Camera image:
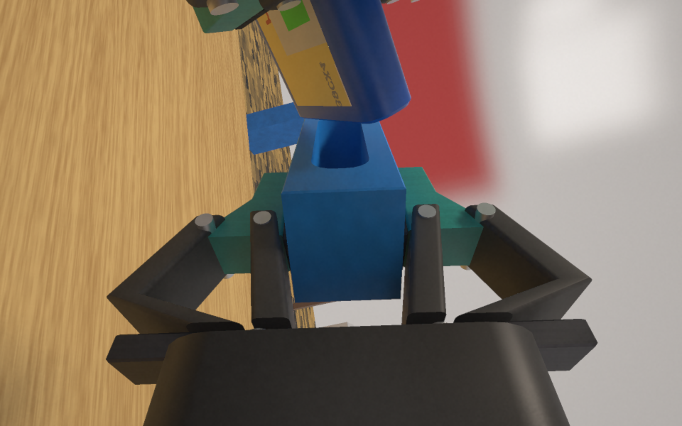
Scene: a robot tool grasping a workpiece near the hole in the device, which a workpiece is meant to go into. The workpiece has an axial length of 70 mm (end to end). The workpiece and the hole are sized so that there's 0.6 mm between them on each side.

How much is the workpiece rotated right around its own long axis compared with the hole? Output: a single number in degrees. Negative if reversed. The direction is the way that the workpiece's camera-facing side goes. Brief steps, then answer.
Across its leading end, its midline runs from (330, 120) to (364, 101)
Matched to the hole, that would run from (328, 119) to (367, 102)
So it's rolled about 29° right
Answer: +29

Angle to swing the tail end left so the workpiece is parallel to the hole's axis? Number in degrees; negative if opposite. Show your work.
Leading end at (347, 111)
20 mm back along its center line: (319, 41)
If it were straight, that would be at (345, 34)
The difference has a component of 26.3 px left
At about 3.77 px/mm, that's 26.3 / 3.77 = 7.0 mm
Its tail end leans asin(7.0 / 20) = 20° that way, so its leading end points right
Answer: -20

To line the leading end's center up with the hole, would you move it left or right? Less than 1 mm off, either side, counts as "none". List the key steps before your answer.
Leading end at (347, 111), hole at (339, 137)
Gap along the axis ≈ 9.0 mm
Pushed straight in, it lands at (348, 141)
Its miss has a component of 8.6 px right
Scale that way ≈ 3.26 px/mm
Offset = 8.6 / 3.26 = 2.6 mm
Answer: left

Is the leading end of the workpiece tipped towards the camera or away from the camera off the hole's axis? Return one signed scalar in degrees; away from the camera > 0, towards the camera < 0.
0

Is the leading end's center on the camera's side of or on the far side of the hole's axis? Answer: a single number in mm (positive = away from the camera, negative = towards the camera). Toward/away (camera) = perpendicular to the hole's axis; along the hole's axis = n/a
-4.1

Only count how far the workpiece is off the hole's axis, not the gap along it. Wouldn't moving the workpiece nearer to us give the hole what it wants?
No
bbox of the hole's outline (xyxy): [311, 116, 368, 168]
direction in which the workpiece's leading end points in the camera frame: [0.39, 0.81, 0.44]
